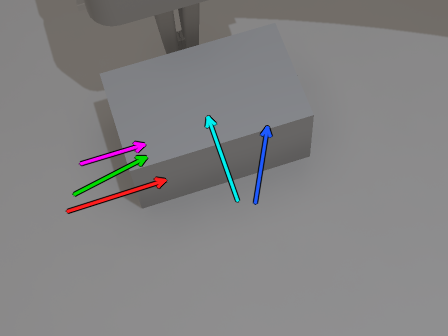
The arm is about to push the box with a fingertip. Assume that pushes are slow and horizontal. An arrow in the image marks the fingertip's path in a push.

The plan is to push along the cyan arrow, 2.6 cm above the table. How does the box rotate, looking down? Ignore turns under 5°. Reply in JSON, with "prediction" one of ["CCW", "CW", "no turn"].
{"prediction": "no turn"}
